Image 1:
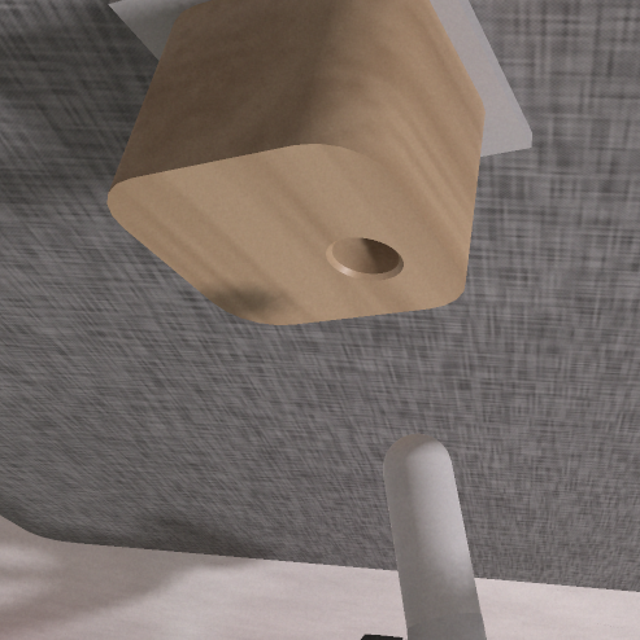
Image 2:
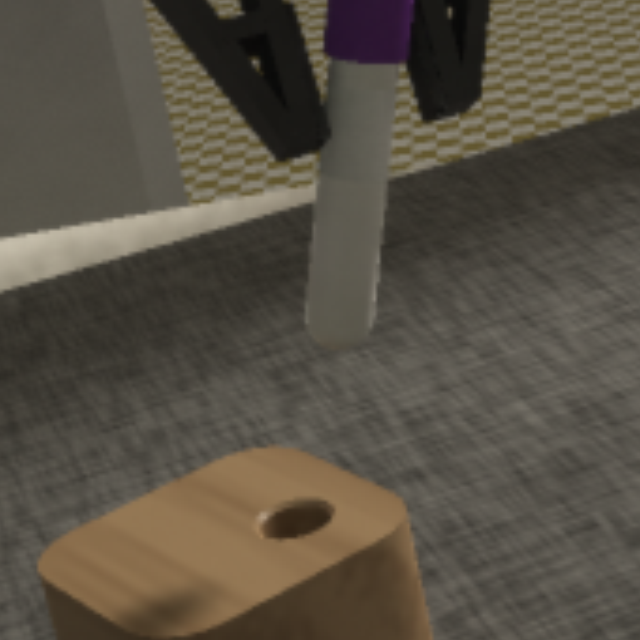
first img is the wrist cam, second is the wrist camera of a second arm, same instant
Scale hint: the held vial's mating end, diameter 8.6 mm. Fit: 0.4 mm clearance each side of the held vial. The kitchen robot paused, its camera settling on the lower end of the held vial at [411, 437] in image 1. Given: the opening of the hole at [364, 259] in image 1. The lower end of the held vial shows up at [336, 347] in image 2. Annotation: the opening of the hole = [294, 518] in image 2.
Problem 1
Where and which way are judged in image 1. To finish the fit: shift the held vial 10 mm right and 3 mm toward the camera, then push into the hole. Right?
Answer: No. That move goes the wrong way. Tilt the held vial's back end 17° left and 3° away from the camera, pivoting on its tip. Move the held vial 10 mm left and 3 mm toward the camera. Then push it straight in.
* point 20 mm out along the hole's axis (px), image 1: [339, 392]
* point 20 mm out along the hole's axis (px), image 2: [263, 380]
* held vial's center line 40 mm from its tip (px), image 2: [366, 37]
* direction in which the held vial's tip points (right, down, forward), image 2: [-0.09, 0.96, 0.27]
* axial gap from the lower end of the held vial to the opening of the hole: 23 mm
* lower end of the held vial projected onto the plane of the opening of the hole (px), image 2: [370, 511]
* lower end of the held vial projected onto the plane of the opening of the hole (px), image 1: [433, 280]
